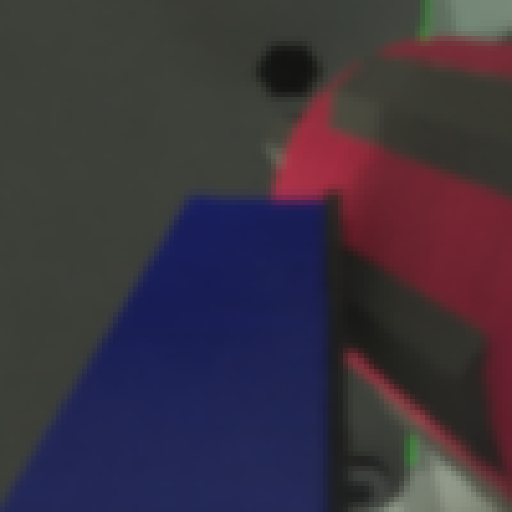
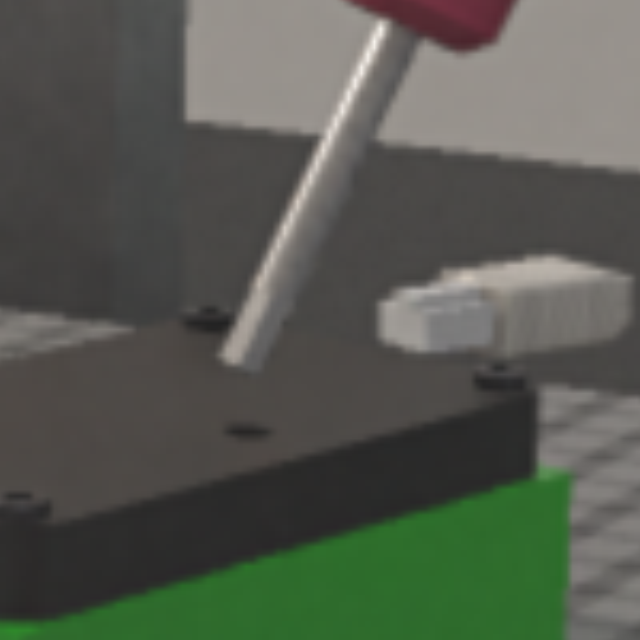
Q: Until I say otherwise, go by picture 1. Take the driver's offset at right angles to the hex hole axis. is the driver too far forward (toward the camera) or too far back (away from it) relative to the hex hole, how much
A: too far back, 2.7 mm
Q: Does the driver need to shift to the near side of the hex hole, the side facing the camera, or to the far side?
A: near
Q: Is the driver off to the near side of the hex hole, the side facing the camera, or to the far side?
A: far
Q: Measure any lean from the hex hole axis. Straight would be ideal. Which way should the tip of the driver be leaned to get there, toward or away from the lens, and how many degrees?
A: Toward the lens, 23.3°
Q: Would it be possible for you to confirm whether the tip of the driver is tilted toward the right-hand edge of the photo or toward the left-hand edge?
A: It is tilted toward the left-hand edge.
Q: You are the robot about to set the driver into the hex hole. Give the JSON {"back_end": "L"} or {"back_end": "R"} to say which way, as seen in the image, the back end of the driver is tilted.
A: {"back_end": "R"}
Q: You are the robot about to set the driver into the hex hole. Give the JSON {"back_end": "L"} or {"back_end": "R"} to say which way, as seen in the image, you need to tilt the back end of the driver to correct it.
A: {"back_end": "L"}
